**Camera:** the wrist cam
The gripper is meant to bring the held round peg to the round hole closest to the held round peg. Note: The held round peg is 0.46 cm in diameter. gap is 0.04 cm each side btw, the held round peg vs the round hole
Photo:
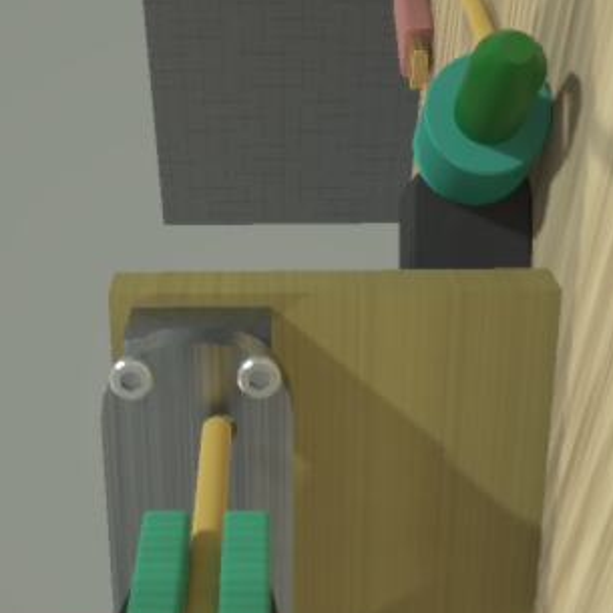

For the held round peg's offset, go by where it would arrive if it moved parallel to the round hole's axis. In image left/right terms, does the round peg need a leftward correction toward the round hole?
No

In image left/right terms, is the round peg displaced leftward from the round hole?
Yes

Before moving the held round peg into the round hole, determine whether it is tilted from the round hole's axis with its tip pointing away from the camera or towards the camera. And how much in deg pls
0 degrees

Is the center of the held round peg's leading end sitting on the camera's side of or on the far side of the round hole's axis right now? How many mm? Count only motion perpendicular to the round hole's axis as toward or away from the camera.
Camera's side, 1.6 mm

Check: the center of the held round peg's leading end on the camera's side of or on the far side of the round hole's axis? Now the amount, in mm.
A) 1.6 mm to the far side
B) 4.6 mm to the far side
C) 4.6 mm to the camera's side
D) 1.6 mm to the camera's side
D

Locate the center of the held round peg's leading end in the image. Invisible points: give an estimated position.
(217, 428)

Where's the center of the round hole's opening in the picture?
(221, 429)

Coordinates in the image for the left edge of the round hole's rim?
(205, 428)

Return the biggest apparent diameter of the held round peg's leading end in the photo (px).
23 px

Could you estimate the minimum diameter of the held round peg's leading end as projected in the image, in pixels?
21 px

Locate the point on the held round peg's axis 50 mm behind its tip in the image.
(204, 594)

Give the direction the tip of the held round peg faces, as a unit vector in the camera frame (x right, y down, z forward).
[0.00, -0.42, 0.91]

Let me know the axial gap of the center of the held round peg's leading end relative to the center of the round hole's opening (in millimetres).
3.3 mm

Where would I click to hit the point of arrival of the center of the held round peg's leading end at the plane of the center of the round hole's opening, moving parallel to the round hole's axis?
(217, 420)
